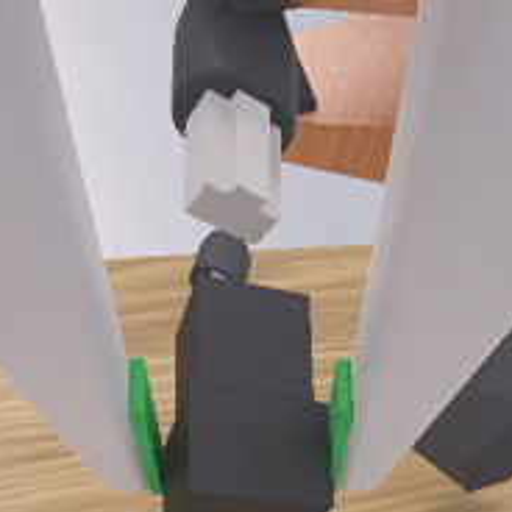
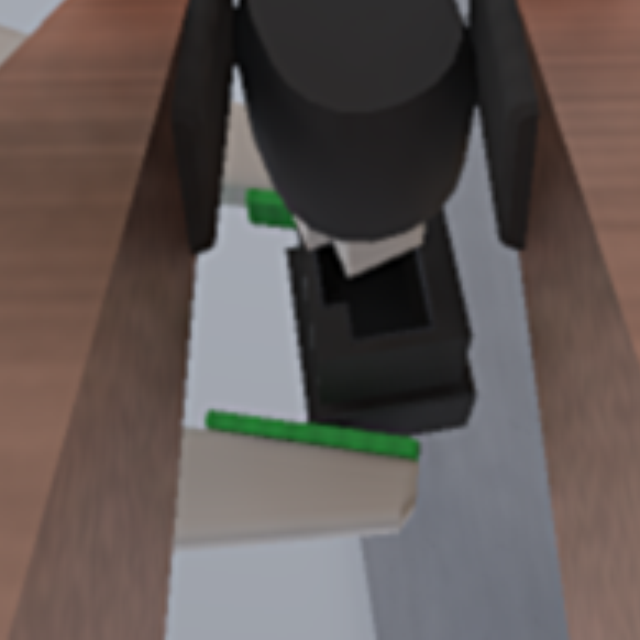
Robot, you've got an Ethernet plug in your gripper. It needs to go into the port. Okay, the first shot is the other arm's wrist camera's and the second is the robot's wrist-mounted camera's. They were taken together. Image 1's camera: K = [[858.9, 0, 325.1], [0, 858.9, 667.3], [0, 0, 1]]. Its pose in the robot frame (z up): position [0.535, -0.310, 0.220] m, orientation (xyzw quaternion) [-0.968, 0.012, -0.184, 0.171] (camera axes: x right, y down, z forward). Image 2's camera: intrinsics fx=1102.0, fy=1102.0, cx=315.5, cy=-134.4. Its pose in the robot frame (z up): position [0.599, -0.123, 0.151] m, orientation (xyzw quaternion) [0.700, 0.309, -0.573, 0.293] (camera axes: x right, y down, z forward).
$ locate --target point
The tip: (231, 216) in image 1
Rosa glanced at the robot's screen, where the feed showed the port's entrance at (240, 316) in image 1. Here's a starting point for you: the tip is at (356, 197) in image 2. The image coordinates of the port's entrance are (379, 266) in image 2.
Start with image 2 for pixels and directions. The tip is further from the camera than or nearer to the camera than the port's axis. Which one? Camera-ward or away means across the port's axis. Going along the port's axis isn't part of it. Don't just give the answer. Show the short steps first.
Image 2: tip at (356, 197), port at (379, 266)
Image 1: tip at (231, 216), port at (240, 316)
Let g be the gap along the axis, d the offset away from image 2's camera, and s the offset to the right in image 2
s ≈ -2.3 mm
In image 2 it looks 5.3 mm out along the axis: 0.32 g + 0.95 d + 0.03 s = 5.3
In image 1 it looks 12.7 mm out along the axis: 0.82 g + 0.04 d - 0.57 s = 12.7
Solving: g = 13.8 mm, d = 1.0 mm
Answer: Further
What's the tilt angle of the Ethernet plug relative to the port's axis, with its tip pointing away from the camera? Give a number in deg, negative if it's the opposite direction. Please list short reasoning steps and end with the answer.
If it were straight, the Ethernet plug would be seen about 22° from end-on
It's seen about 20° from end-on
Its tail end leans 22 - 20 = 2° nearer to the camera, so its tip points further from the camera
Answer: +2
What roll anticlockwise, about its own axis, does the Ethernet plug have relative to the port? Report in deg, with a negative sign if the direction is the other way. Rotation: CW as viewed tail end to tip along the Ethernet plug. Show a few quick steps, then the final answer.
Across its tip, its midline runs from (309, 218) to (402, 177)
Matched to the port, that would run from (305, 205) to (407, 189)
So it's rolled about 15° anticlockwise
Answer: +15
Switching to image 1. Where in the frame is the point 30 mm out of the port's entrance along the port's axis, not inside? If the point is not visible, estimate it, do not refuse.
(236, 131)
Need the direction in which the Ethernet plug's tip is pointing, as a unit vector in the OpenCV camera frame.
[0.00, 0.98, -0.21]
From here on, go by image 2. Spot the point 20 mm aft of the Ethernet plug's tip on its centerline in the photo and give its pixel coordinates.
(354, 98)
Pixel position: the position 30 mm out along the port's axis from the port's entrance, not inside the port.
(387, 126)
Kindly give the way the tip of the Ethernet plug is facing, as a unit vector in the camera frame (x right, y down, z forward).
[0.04, 0.59, 0.80]
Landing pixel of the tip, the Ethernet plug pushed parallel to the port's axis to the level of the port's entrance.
(356, 254)
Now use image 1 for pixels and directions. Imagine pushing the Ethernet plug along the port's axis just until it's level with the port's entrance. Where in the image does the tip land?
(233, 306)
